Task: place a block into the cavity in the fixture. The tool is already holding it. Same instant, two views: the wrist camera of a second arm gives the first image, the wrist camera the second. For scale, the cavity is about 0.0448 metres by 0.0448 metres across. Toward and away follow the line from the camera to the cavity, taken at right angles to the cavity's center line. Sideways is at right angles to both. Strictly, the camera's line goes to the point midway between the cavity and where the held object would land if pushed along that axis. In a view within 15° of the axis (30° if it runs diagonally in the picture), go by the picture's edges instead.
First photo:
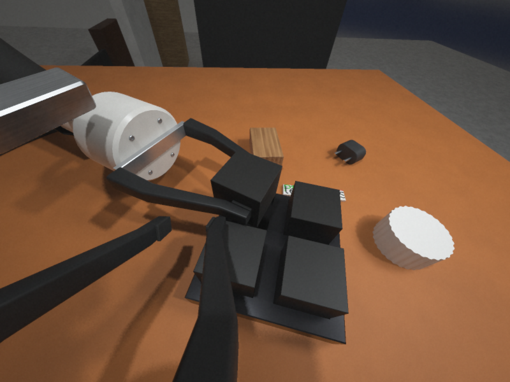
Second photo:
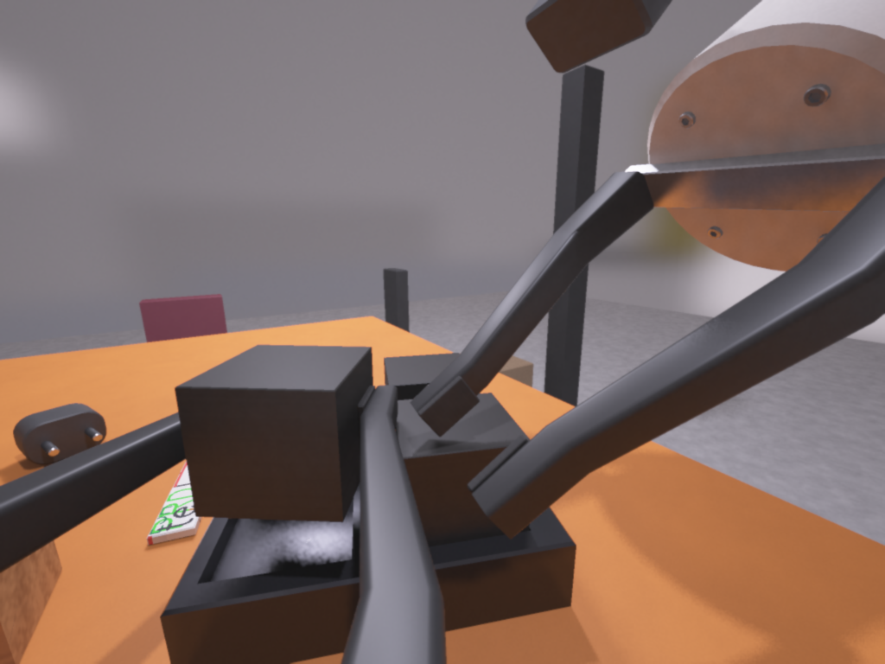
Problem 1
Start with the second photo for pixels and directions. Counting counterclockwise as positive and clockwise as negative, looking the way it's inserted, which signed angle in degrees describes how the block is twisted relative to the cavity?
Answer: -14°

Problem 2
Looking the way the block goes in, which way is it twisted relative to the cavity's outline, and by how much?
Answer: Clockwise, 14°

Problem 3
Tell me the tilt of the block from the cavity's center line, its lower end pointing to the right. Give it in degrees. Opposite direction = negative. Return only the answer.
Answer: -1

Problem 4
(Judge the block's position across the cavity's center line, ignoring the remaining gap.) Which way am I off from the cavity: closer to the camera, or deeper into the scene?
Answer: Closer to the camera.

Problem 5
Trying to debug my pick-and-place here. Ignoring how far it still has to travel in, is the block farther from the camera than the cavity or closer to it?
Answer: Closer

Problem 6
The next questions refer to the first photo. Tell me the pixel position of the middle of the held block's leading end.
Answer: (247, 200)

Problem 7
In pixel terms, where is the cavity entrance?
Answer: (251, 208)

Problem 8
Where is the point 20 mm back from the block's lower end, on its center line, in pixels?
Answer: (247, 188)

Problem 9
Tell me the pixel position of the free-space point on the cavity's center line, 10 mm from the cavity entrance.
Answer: (251, 202)

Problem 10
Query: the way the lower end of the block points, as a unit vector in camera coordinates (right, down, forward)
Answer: [-0.06, 0.61, 0.79]

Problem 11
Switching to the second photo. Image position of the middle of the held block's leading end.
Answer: (299, 475)

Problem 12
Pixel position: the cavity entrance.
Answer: (290, 520)

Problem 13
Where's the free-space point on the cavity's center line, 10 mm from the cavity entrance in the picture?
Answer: (287, 496)

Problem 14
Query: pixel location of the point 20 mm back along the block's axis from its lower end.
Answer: (294, 422)

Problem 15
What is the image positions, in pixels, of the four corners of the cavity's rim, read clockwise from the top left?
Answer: (241, 490), (354, 476), (351, 559), (196, 584)

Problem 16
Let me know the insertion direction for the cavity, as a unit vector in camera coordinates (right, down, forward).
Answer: [0.01, 0.97, 0.24]

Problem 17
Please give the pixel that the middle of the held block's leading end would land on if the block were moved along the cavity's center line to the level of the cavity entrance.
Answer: (304, 524)

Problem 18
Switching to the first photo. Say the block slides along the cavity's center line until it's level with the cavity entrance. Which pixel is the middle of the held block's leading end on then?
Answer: (246, 211)
